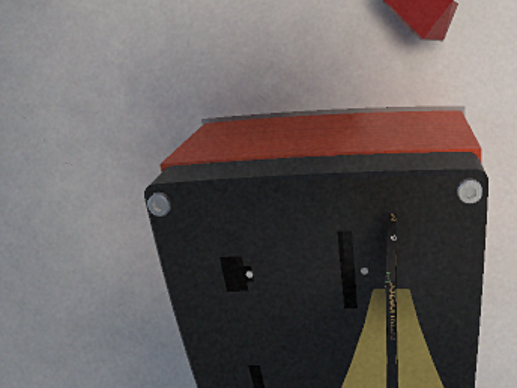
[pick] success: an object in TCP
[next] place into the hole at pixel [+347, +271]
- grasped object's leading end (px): [392, 251]
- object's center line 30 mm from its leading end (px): [391, 320]
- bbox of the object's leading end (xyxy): [388, 213, 396, 287]
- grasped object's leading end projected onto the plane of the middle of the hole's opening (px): [392, 246]
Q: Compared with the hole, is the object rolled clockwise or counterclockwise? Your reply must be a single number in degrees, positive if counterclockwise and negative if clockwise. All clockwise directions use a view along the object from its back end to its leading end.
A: -1
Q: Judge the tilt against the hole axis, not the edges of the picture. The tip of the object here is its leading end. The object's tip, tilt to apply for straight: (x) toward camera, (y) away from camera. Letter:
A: y
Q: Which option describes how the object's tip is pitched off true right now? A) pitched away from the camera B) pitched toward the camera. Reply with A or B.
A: B
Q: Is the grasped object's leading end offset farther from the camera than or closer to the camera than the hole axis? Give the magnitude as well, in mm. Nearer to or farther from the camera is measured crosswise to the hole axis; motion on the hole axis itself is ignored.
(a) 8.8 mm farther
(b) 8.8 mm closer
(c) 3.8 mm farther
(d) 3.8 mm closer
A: b
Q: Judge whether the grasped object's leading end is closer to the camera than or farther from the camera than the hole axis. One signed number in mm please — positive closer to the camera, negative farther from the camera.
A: 8.8
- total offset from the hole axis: 15.1 mm
